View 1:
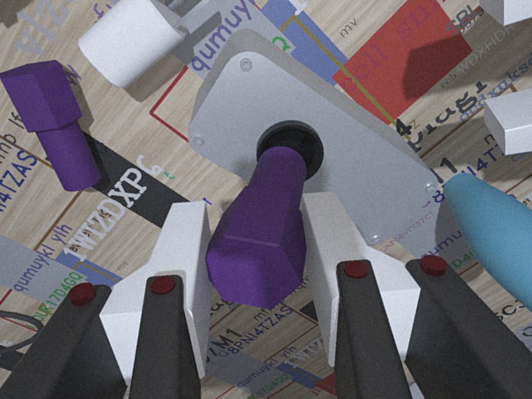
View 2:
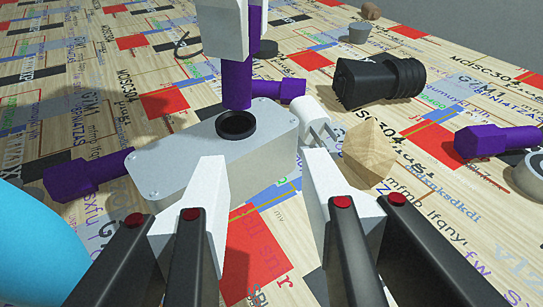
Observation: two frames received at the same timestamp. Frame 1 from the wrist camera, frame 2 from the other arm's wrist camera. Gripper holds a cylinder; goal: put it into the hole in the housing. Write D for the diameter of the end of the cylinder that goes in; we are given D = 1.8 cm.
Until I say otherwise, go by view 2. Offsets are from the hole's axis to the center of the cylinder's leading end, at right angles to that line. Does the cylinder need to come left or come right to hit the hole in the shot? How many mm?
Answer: Left, 2.1 mm

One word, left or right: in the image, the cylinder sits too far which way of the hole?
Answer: right

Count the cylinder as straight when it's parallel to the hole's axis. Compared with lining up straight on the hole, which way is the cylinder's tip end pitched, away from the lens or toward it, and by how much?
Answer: Toward the lens, 12.7°

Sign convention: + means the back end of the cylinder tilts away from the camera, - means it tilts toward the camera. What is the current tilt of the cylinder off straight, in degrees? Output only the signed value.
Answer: +12.7

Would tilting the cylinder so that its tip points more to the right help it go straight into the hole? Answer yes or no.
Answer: yes

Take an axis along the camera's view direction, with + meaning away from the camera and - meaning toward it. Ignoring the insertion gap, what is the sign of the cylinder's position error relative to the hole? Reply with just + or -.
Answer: +

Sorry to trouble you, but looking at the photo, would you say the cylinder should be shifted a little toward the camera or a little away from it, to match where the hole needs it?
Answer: toward
